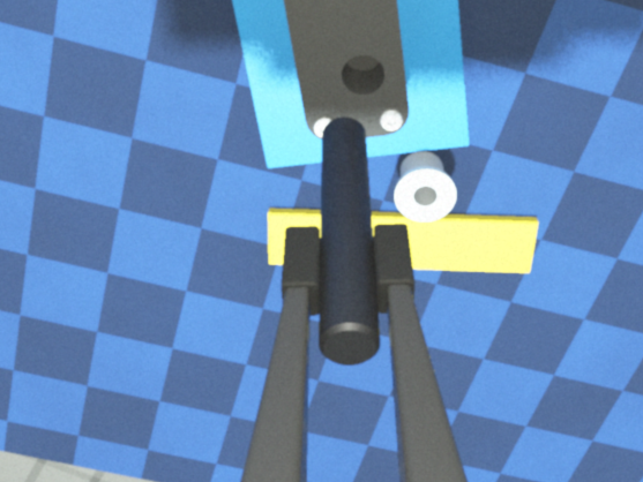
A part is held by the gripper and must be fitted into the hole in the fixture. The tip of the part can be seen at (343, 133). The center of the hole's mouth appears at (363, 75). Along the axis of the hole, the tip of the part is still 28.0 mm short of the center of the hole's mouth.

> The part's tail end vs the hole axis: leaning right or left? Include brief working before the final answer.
Tip at (343, 133)
50 mm back along its center line: (347, 272)
If it were straight, that would be at (339, 251)
The difference has a component of 8.3 px right
At about 5.03 px/mm, that's 8.3 / 5.03 = 1.7 mm
Its tail end leans asin(1.7 / 50) = 2° that way, so its tip points left
Final answer: Right
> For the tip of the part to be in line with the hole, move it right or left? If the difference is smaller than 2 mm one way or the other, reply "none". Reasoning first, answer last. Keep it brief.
Tip at (343, 133), hole at (363, 75)
Gap along the axis ≈ 28.0 mm
Pushed straight in, it lands at (345, 87)
Its miss has a component of 17.3 px left
Scale that way ≈ 3.52 px/mm
Offset = 17.3 / 3.52 = 4.9 mm
Final answer: Right
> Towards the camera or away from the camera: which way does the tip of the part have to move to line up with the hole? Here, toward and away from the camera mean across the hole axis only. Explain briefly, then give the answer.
Tip at (343, 133), hole at (363, 75)
Gap along the axis ≈ 28.0 mm
Pushed straight in, it lands at (345, 87)
Its miss has a component of 13.0 px away from the camera
Scale that way ≈ 3.22 px/mm
Offset = 13.0 / 3.22 = 4.0 mm
Final answer: Towards
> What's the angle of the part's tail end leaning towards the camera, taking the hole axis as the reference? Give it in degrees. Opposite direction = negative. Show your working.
If it were straight, the part would be seen about 28° from end-on
It's seen about 34° from end-on
Its tail end leans 34 - 28 = 6° away from the camera, so its tip points towards the camera
Final answer: -6
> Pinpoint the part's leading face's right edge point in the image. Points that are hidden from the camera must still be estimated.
(362, 133)
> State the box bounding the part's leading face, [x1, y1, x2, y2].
[325, 118, 362, 148]
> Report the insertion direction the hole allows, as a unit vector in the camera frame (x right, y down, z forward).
[0.01, -0.45, 0.89]
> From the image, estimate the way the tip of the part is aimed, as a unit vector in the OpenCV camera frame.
[-0.02, -0.55, 0.84]
